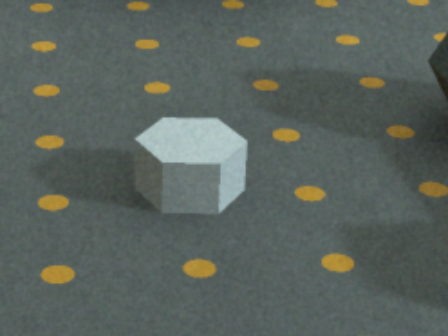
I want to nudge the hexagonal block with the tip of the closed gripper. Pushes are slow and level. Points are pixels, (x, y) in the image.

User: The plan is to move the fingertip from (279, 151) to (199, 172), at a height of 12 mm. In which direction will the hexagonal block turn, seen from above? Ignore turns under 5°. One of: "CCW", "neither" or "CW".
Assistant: CW

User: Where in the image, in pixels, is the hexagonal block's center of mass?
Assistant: (190, 164)

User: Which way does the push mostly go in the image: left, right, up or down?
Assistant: left
